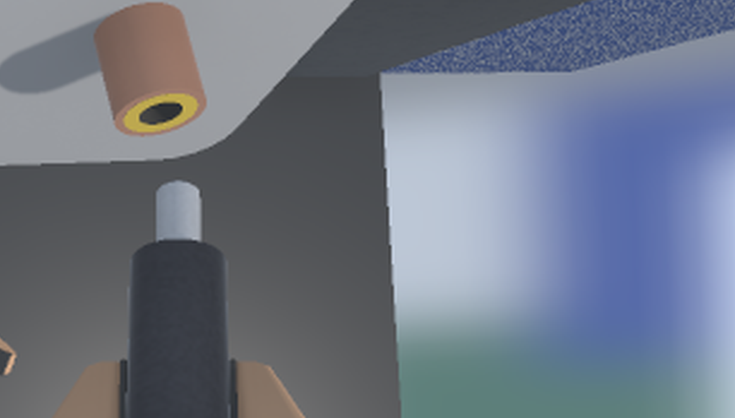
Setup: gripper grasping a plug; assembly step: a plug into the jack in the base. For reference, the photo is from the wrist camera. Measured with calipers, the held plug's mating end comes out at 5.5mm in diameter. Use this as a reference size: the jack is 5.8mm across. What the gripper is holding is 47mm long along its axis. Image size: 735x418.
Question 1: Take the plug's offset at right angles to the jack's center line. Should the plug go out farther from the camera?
No

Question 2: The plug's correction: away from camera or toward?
Toward the camera.

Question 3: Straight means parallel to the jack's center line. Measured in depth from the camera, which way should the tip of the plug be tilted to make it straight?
Toward the camera

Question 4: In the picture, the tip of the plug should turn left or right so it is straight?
left

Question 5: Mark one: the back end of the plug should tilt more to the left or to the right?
right
